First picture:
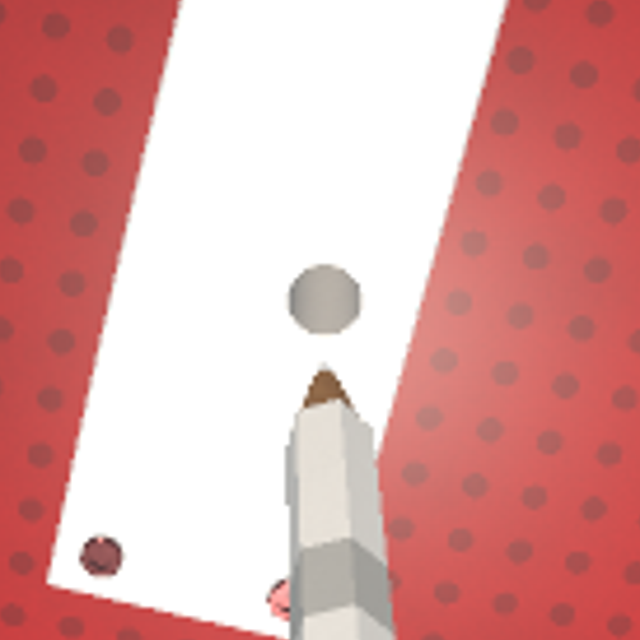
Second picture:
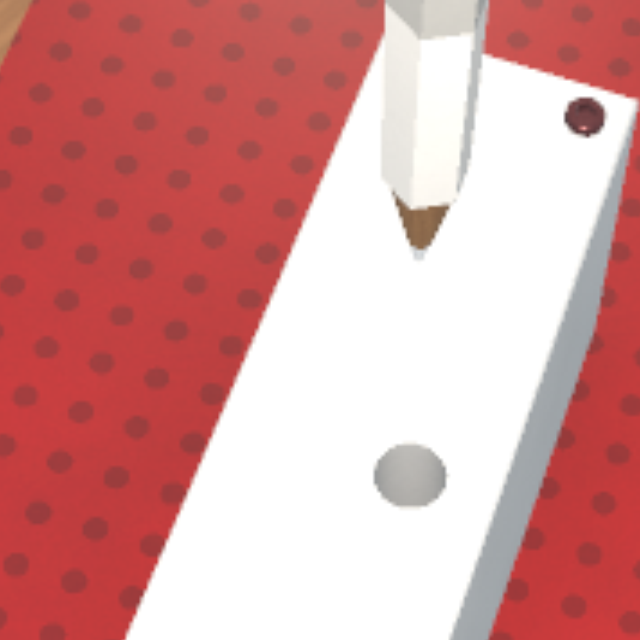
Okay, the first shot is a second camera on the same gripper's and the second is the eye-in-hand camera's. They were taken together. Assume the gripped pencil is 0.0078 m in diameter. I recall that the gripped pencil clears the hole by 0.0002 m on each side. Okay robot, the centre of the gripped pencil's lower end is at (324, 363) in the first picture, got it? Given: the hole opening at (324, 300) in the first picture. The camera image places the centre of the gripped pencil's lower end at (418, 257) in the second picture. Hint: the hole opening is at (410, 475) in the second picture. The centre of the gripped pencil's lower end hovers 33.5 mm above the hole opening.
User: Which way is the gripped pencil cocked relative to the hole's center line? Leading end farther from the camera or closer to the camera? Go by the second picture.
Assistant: Farther
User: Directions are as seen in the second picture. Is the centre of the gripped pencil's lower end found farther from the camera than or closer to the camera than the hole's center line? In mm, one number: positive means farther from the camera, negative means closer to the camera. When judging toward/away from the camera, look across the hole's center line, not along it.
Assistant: +5
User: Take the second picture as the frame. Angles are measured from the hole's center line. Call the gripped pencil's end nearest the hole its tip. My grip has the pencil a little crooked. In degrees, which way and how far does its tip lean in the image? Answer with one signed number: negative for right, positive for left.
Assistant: 2°
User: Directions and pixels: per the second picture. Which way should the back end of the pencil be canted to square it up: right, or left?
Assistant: It should be canted left.
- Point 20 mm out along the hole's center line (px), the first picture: (323, 363)
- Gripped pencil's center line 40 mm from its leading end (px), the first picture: (338, 598)
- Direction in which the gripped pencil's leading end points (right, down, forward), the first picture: [-0.08, -0.44, 0.90]
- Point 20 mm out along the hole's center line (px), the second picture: (411, 379)
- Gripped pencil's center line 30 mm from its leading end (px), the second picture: (433, 59)
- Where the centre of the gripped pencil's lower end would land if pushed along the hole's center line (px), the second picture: (415, 438)
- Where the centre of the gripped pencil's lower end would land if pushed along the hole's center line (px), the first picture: (326, 258)
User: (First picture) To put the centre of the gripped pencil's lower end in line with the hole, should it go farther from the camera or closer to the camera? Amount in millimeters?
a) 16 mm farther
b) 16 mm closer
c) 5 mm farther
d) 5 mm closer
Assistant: c
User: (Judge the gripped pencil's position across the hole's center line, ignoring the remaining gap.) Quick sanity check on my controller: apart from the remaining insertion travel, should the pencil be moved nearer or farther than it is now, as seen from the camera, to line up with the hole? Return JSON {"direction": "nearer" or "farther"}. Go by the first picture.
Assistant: {"direction": "farther"}
